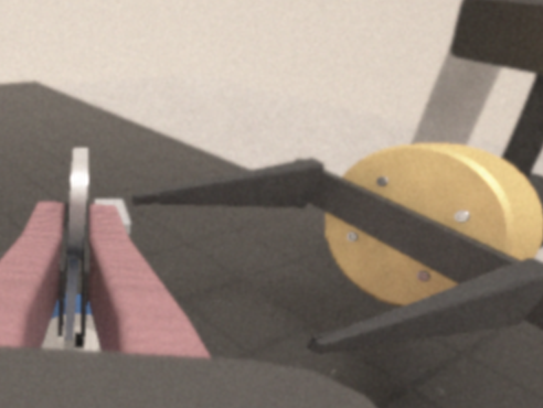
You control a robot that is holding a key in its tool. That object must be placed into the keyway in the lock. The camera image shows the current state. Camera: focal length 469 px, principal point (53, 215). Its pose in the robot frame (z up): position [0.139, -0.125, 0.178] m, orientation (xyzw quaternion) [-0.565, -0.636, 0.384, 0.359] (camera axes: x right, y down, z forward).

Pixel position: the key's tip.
(68, 340)

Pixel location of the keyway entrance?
(79, 340)

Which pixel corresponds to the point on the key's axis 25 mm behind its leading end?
(73, 270)

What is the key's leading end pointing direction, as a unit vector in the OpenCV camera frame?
[-0.04, 0.89, 0.45]

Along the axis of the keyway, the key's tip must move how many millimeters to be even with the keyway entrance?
1 mm

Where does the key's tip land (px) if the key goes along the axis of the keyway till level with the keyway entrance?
(68, 343)

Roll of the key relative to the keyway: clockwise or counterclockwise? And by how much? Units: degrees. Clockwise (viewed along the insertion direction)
Can't tell exactly from this view: somewhere between 4 degrees clockwise and 26 degrees counterclockwise. I'd look again from closer, or from another side.

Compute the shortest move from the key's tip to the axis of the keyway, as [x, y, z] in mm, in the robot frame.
[-1.7, 3.2, 0.0]

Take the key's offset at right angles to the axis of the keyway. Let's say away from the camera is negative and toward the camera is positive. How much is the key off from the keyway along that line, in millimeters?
+2 mm

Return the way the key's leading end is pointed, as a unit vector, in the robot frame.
[0.00, -0.01, -1.00]

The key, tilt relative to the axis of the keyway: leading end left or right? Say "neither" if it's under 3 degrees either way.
neither

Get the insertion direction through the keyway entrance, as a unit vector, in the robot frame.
[0.00, 0.00, -1.00]

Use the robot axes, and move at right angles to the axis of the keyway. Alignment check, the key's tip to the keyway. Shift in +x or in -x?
-x
